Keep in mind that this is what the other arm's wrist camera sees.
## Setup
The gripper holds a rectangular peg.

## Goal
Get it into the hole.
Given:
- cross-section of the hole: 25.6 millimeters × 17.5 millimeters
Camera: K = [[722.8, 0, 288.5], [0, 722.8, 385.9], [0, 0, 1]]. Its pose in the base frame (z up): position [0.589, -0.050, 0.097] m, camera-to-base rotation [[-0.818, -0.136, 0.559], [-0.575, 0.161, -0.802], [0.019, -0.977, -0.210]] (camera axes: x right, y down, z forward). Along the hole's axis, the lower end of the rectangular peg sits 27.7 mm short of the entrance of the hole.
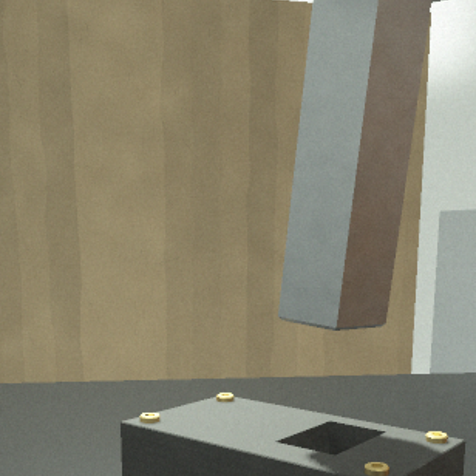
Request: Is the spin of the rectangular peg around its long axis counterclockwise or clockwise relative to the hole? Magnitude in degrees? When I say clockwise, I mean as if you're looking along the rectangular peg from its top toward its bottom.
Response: 0°

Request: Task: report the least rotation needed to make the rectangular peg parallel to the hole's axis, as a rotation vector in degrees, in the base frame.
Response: [-3, 4, 0]

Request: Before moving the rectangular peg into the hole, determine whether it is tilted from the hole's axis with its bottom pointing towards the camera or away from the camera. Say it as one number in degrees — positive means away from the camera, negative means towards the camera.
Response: 0

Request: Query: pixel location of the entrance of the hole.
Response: (332, 436)

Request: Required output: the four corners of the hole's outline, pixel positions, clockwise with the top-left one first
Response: (274, 441), (329, 420), (386, 431), (335, 455)

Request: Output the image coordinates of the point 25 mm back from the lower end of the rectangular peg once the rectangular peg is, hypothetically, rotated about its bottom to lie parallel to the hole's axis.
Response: (336, 223)

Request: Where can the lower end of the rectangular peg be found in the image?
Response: (333, 323)

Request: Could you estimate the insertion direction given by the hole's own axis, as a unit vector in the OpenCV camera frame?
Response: [-0.02, 0.98, 0.21]

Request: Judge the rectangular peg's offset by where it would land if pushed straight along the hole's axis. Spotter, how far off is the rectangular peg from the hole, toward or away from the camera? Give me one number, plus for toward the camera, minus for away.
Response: -8.3 mm

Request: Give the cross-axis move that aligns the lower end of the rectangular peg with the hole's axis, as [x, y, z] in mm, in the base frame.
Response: [-5.0, 6.7, 0.0]

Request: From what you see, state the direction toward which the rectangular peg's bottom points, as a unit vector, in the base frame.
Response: [0.08, 0.05, -1.00]

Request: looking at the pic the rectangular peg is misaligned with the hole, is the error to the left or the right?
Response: to the left

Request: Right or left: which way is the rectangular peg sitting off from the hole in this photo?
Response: left

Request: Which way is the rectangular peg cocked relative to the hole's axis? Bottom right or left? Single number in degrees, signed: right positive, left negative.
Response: -5

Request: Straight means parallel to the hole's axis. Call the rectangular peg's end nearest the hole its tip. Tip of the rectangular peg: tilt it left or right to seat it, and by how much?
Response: Right by 5°

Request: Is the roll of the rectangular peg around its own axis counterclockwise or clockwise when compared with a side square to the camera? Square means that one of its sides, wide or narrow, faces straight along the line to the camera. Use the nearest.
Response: Clockwise

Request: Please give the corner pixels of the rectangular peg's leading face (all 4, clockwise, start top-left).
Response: (282, 320), (331, 317), (380, 326), (334, 330)

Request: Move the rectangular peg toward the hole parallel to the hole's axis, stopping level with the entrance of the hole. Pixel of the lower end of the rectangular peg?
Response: (329, 427)

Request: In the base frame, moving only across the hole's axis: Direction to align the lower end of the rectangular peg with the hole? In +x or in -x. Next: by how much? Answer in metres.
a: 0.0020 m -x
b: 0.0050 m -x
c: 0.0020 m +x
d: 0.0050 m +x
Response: b

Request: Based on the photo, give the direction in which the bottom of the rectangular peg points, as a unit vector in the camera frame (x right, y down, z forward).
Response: [-0.11, 0.97, 0.21]
